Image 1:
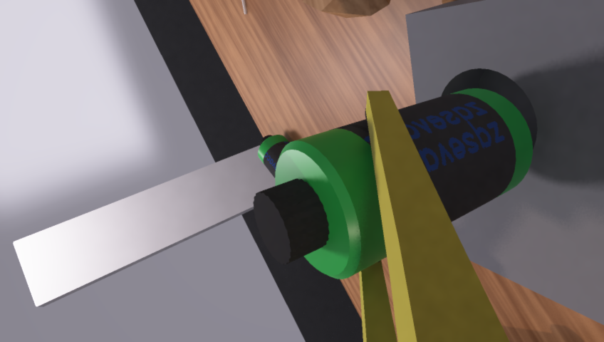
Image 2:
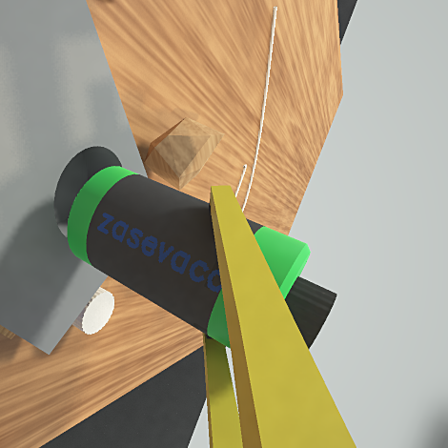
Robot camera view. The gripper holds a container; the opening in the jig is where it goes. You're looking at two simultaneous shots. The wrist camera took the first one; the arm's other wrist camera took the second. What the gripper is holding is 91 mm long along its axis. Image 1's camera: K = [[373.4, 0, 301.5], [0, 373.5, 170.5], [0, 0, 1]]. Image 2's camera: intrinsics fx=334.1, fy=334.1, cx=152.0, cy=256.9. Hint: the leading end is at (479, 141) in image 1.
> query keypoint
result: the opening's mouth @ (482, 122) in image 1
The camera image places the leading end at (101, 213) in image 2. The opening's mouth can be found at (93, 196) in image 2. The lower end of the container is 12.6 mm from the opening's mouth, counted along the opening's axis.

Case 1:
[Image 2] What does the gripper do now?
Swing the container's tail end 4 deg up in the image and 4 deg toward the camera, pivoting on its leading end. Shift the container 5.5 mm up in the image and 6.1 mm away from the camera. Then push it straight in.
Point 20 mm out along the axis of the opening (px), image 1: (448, 139)
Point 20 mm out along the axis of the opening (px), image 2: (127, 209)
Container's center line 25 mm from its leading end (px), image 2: (148, 237)
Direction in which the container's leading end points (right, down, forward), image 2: [-0.81, -0.43, 0.41]
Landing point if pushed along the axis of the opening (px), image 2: (80, 205)
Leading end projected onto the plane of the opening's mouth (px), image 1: (500, 131)
